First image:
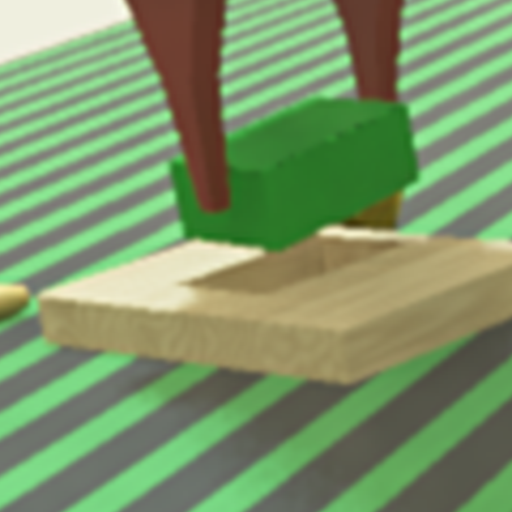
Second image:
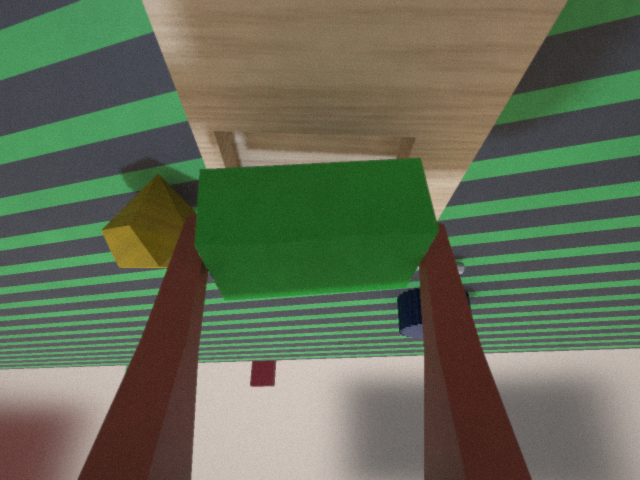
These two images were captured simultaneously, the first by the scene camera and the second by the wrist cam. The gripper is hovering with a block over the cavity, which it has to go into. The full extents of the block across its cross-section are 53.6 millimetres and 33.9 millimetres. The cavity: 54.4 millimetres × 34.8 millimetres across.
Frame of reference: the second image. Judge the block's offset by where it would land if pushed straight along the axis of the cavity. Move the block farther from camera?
Yes

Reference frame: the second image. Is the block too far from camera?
No

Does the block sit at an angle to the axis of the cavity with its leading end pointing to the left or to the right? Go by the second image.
Left

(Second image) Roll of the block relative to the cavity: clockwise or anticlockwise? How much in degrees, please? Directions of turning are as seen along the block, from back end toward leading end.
0 deg

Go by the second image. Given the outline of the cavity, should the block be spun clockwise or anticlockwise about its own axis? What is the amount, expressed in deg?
0 deg

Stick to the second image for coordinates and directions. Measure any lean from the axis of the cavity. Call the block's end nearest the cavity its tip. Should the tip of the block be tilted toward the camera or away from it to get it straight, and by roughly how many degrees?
Toward the camera, 2°

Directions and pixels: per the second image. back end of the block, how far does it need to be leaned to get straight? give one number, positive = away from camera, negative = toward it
+2°
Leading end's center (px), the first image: x=304, y=210
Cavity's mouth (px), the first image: x=294, y=263
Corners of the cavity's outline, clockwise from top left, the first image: x=171, y=285, x=319, y=233, x=413, y=241, x=265, y=295
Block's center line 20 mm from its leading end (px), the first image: x=289, y=136
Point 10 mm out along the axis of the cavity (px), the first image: x=288, y=225
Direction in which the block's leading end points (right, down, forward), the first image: [0.16, 0.91, 0.37]
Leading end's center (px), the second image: x=311, y=201
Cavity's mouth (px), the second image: x=314, y=172
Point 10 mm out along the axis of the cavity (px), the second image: x=313, y=200
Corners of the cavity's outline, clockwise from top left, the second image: x=213, y=130, x=416, y=137, x=392, y=204, x=235, y=199
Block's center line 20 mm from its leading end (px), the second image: x=317, y=266
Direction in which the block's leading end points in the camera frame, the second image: [-0.08, -0.88, 0.46]
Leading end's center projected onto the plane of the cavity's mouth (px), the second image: x=312, y=160
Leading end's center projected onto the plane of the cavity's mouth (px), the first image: x=311, y=264

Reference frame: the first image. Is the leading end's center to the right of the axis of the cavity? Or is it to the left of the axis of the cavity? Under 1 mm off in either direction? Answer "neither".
Right

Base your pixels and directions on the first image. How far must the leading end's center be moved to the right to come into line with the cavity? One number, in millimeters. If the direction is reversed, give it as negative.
-4
